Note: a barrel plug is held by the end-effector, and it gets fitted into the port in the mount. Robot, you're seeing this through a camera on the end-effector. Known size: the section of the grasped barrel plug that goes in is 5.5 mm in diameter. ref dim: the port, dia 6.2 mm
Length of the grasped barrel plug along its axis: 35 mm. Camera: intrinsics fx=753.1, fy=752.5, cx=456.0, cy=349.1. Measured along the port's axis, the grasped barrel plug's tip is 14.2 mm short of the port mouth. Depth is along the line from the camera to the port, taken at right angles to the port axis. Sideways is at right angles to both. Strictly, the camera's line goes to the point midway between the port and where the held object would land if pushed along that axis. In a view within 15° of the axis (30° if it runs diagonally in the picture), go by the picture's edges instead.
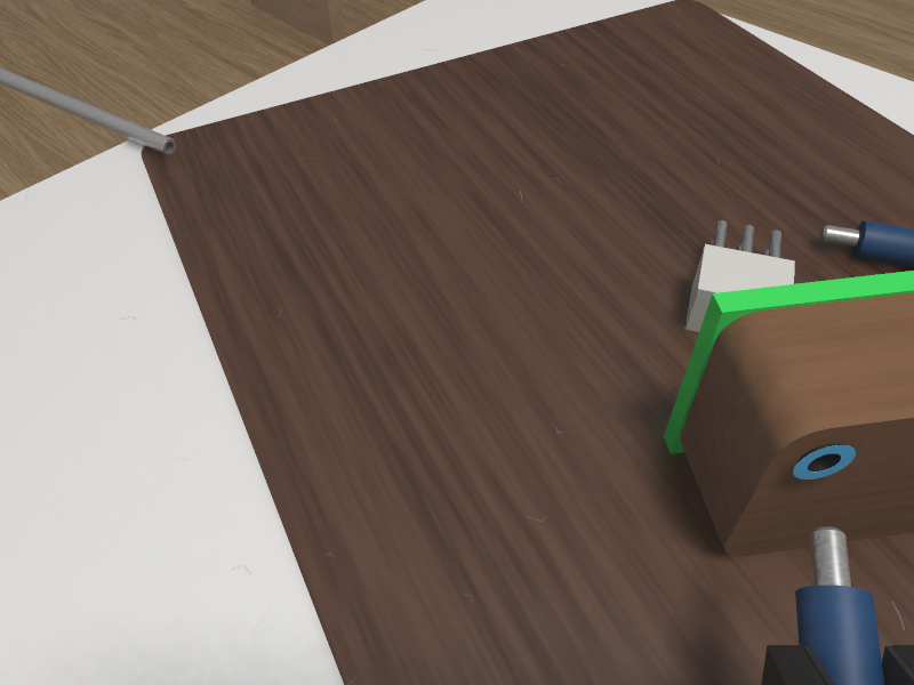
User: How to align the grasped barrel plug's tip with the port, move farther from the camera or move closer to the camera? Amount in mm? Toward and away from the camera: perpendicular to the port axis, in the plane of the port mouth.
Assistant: 5 mm farther
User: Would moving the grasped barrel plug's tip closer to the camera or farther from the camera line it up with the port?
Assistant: farther
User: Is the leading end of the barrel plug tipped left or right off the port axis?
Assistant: right
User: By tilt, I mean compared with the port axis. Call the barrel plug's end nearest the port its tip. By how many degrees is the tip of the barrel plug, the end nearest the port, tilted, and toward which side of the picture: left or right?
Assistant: 20° to the right
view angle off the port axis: 65°
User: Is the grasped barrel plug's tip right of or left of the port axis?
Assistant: left
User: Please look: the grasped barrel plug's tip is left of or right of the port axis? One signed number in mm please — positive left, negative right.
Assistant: 5
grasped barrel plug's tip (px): (827,530)
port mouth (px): (824,462)
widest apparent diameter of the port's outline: 35 px
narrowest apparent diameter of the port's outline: 14 px
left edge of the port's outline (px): (807,469)
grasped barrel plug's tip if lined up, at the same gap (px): (861,530)
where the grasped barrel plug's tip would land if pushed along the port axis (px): (792,461)
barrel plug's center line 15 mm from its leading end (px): (836,619)
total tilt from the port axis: 20°
